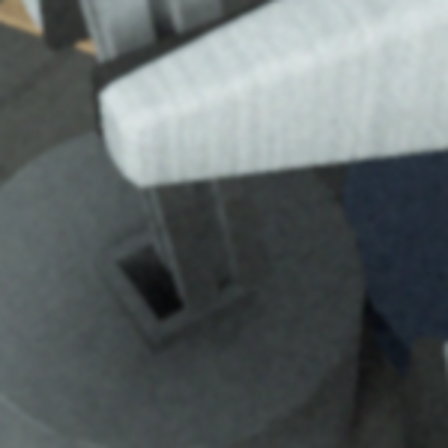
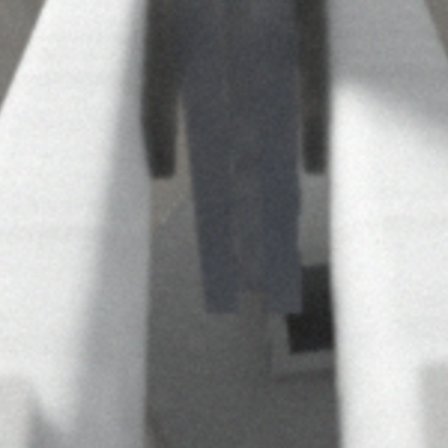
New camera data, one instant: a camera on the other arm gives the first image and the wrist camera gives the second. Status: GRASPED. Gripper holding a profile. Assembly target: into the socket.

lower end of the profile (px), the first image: (213, 262)
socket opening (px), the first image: (174, 272)
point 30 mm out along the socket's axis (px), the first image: (161, 103)
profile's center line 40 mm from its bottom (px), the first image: (157, 36)
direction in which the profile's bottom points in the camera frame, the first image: [0.12, 0.42, 0.90]
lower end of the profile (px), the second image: (255, 272)
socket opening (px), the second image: (330, 305)
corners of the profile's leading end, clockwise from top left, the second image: (210, 234), (302, 233), (302, 312), (205, 314)
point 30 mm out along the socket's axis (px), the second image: (344, 170)
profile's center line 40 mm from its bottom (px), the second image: (238, 6)
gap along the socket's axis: 11.5 mm
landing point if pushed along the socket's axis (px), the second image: (255, 318)
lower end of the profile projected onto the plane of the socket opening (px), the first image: (216, 320)
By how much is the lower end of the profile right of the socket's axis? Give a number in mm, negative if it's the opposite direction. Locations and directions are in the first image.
4.6
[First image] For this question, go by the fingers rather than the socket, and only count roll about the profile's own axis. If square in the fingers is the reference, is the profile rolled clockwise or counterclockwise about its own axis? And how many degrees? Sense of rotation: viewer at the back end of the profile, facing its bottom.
clockwise, 1.8°
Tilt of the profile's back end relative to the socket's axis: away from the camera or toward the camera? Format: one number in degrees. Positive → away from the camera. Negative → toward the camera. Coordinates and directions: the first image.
-4.9
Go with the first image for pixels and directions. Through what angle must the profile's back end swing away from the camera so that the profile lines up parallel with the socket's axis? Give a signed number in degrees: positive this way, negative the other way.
4.9
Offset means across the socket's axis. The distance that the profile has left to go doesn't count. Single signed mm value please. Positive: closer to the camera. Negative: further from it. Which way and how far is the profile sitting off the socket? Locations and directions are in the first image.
7.4
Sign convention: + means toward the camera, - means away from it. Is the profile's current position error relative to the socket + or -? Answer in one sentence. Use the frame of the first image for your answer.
The error is +.
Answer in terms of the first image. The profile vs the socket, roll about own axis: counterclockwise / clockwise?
clockwise
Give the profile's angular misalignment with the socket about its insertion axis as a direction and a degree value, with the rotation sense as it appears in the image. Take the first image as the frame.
clockwise 7.5 deg
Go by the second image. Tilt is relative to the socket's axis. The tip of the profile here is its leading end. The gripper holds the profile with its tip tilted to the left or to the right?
The tip is tilted to the right.
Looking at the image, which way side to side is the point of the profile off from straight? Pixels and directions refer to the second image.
Right
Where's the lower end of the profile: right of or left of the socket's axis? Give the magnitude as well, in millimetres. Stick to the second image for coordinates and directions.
left, 8.5 mm
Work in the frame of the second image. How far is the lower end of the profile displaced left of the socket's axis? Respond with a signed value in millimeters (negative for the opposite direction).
8.5
